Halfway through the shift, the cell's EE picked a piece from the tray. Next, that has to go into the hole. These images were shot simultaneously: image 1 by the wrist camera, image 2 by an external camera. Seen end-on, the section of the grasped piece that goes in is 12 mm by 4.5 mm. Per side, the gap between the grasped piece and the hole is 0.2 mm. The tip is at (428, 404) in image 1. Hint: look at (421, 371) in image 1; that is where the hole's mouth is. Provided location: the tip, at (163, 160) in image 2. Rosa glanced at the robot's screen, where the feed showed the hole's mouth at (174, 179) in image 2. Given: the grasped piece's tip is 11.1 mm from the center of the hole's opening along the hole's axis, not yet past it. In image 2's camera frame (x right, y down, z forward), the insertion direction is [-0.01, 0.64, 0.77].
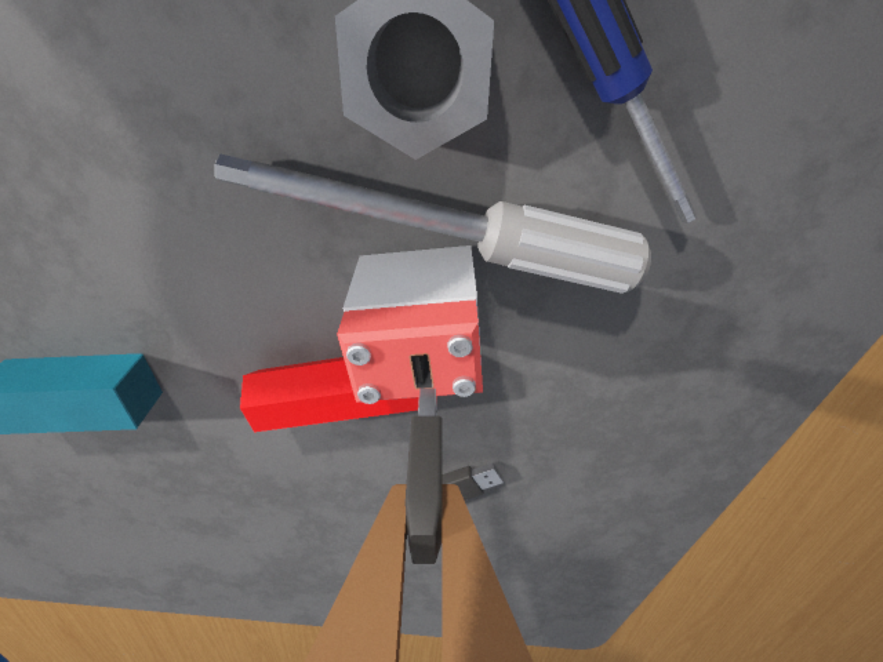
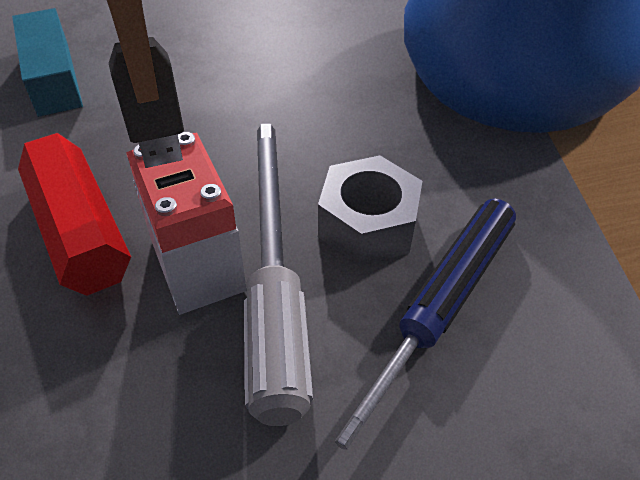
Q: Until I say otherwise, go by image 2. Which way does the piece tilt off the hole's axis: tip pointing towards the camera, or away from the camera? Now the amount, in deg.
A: 0°

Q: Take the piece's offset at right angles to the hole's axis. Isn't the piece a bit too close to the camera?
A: Yes

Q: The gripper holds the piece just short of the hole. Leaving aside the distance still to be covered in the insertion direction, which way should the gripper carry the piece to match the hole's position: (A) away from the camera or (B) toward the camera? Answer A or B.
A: A

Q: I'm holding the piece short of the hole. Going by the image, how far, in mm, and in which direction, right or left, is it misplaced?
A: 2.1 mm, left

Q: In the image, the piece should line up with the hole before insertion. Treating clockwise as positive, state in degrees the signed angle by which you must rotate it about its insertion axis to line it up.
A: -6°

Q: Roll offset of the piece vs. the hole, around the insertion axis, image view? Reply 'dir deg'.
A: cw 6

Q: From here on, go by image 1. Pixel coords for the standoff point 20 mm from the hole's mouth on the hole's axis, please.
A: (419, 422)

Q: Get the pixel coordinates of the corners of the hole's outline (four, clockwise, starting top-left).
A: (410, 355), (427, 354), (432, 387), (416, 388)

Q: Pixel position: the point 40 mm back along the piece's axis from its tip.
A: (423, 540)

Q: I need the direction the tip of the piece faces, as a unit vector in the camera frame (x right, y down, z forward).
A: [0.00, -0.57, 0.82]

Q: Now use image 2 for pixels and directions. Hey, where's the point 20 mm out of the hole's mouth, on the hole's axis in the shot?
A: (164, 133)

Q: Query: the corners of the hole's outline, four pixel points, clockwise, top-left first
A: (154, 179), (190, 169), (194, 178), (158, 189)

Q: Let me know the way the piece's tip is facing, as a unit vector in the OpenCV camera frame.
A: [-0.01, 0.64, 0.77]

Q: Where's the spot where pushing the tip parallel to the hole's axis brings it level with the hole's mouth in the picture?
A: (169, 184)

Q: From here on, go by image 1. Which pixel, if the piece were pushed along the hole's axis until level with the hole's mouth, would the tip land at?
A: (429, 377)
